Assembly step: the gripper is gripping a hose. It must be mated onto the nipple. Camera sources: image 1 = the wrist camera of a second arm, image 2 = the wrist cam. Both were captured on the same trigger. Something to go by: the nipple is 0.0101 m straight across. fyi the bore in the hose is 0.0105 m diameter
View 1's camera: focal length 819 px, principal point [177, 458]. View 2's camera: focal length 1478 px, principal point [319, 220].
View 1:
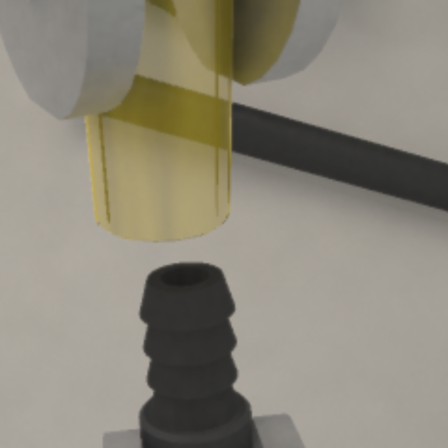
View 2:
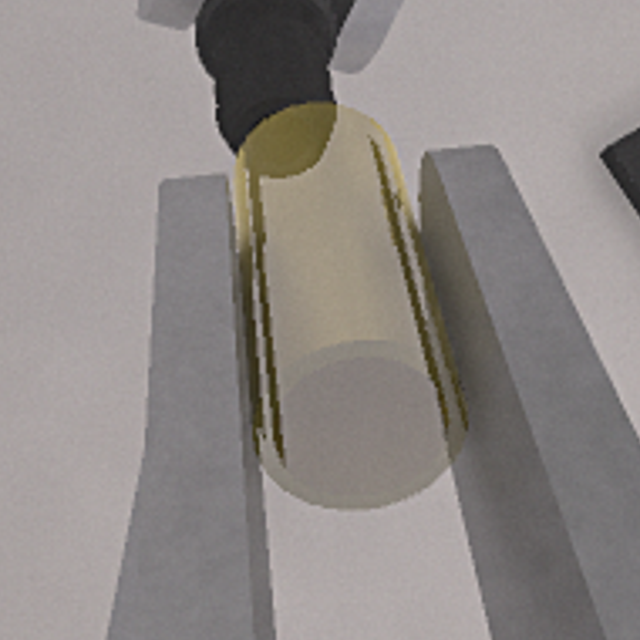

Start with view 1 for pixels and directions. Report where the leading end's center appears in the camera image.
[162, 214]
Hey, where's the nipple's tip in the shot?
[184, 276]
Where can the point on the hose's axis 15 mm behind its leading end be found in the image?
[155, 41]
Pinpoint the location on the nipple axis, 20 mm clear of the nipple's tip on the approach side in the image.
[168, 61]
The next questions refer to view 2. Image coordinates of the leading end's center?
[316, 175]
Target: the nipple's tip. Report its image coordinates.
[279, 138]
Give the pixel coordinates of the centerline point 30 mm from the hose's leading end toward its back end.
[359, 420]
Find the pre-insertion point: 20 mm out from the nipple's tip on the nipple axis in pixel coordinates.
[300, 295]
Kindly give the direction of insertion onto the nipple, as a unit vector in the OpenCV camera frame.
[-0.10, -0.60, 0.80]
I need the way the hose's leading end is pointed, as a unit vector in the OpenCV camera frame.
[-0.09, -0.51, 0.85]
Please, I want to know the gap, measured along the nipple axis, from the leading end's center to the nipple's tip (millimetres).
7.2 mm
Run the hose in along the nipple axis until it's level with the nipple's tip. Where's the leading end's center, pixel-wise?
[308, 124]
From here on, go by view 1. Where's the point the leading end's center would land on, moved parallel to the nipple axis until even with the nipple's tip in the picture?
[168, 285]
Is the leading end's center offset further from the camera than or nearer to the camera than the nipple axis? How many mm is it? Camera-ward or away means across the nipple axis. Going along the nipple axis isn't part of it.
nearer, 2.0 mm
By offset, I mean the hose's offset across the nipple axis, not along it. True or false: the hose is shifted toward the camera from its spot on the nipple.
True
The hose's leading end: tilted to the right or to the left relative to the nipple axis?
left
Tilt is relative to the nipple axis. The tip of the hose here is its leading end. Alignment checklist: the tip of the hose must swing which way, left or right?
right
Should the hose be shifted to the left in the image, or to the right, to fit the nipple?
It should be shifted to the right.
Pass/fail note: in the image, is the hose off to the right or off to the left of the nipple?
Off to the left
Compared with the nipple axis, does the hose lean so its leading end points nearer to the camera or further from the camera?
further
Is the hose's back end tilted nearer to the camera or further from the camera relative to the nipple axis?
nearer
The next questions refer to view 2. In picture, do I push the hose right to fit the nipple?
No
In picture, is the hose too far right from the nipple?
Yes
